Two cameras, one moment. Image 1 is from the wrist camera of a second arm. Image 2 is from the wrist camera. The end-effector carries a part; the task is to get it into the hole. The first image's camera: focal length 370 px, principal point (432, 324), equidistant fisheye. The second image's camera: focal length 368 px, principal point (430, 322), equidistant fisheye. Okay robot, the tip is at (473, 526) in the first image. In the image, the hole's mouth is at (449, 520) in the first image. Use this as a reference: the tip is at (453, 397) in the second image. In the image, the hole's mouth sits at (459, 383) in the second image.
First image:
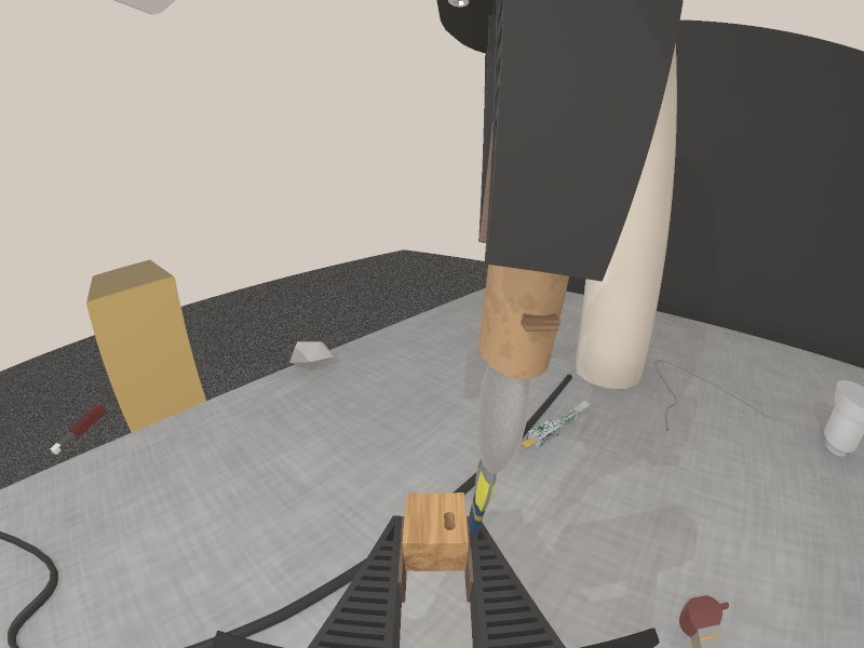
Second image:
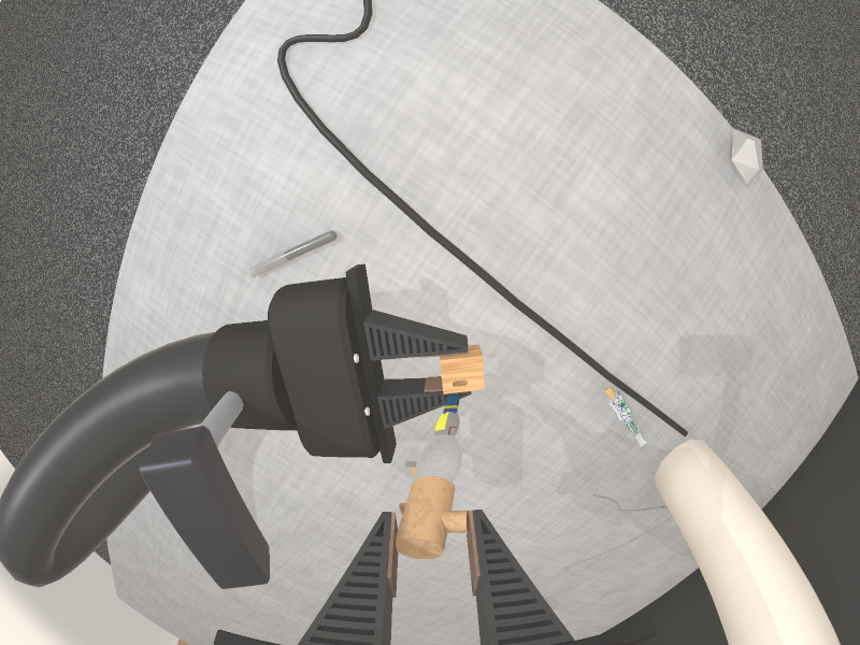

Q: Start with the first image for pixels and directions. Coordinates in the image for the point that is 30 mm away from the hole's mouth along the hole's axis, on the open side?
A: (451, 453)
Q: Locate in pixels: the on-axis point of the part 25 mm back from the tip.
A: (484, 483)
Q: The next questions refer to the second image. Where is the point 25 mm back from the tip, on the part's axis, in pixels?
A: (447, 424)
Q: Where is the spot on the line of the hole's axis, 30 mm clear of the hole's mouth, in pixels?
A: (464, 411)
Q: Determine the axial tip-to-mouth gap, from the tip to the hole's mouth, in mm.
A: 1
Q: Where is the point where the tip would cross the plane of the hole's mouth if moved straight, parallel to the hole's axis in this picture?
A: (453, 395)
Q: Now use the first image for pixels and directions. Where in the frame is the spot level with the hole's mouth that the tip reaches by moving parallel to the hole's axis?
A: (472, 529)
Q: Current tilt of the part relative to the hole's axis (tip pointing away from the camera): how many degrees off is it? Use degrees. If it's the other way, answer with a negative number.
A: +10
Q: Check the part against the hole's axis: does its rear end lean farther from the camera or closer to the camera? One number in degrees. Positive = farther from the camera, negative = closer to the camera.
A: -10
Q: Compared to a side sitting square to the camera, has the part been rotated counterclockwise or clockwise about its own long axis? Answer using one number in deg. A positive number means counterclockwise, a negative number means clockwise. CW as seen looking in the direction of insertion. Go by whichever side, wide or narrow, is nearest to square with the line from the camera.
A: +21
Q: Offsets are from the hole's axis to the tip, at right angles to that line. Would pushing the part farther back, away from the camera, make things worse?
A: No
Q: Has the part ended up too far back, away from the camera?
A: No
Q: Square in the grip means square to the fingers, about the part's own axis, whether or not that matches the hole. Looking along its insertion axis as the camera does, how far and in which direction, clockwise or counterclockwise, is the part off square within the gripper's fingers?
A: It's 11° counterclockwise off square in the fingers.
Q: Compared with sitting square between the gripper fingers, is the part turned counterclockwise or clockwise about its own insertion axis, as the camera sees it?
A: Counterclockwise
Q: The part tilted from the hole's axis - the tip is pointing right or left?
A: left
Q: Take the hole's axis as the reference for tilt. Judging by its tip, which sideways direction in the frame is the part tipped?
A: Left
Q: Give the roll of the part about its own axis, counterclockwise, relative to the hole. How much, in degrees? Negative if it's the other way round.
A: +5
